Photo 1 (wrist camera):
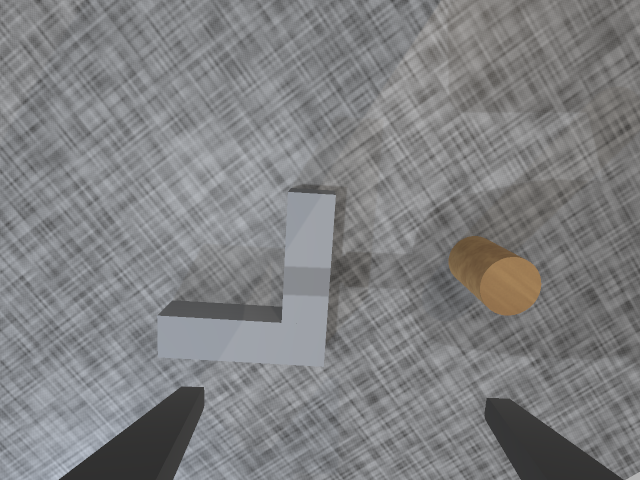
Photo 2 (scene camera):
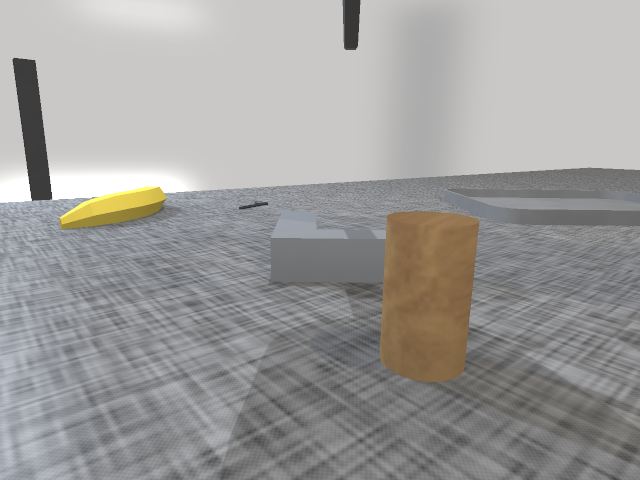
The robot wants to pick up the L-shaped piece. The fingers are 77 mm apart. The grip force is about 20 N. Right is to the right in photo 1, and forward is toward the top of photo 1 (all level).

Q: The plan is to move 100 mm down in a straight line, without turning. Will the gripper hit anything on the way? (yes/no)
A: no
